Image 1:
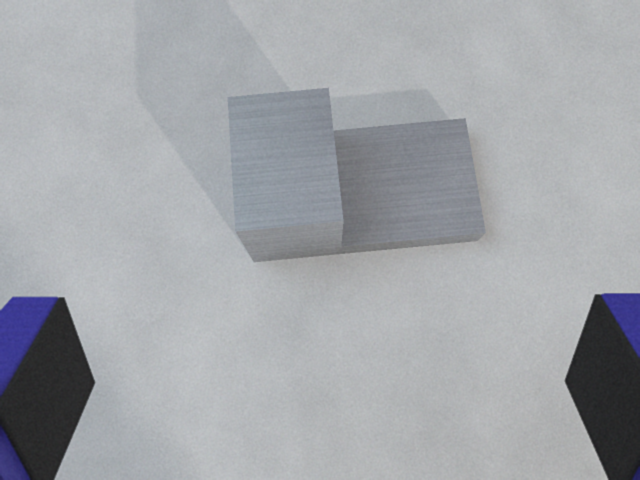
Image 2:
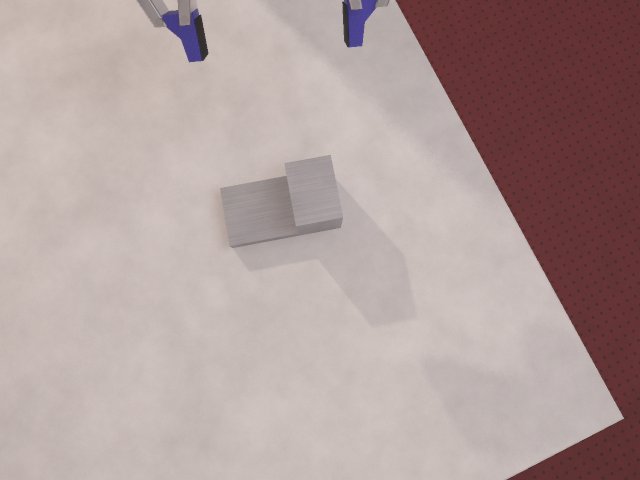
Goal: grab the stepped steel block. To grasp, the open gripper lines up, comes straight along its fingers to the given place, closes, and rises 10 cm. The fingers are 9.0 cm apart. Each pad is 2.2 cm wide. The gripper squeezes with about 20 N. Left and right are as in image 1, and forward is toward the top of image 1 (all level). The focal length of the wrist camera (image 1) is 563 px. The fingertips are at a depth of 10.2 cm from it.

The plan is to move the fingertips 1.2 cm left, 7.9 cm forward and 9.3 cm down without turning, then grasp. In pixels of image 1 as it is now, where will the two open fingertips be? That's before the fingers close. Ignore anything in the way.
(176, 150) and (415, 148)

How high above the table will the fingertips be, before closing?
4.3 cm

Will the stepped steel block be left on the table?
No
